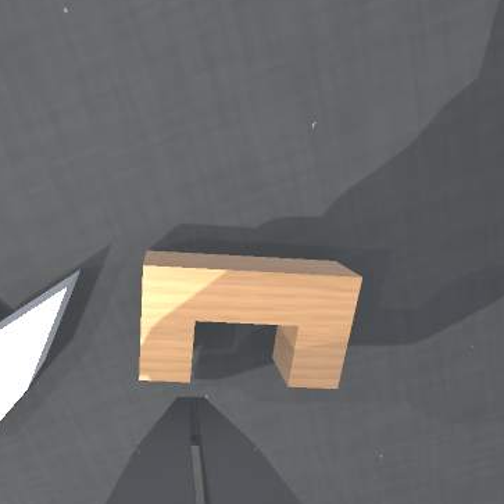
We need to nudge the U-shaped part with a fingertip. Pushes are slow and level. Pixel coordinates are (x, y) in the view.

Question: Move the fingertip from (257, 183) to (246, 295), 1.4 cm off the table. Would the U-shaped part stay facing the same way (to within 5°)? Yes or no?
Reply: Yes
